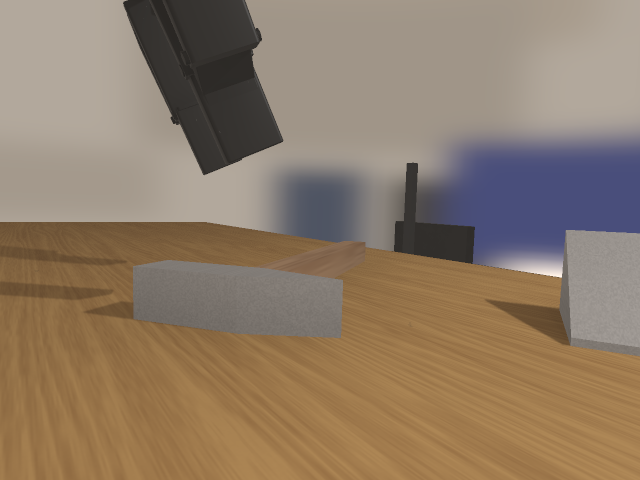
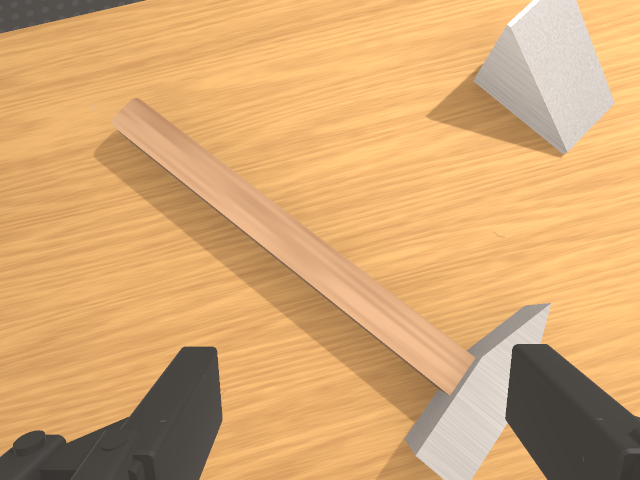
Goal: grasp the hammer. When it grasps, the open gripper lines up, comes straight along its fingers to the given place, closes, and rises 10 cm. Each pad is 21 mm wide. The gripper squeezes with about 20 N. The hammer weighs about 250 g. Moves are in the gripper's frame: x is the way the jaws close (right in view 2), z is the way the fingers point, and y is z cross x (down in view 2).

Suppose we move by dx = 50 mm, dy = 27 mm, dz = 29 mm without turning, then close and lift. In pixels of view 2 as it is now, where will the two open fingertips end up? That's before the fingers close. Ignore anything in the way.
(380, 402) and (598, 401)

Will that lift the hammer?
No
